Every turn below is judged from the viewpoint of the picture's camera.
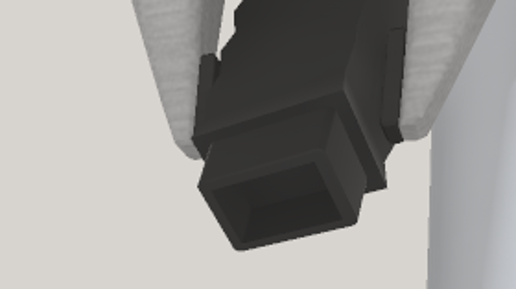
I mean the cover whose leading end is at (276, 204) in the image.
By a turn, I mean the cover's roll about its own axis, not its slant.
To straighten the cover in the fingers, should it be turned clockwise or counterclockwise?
Clockwise
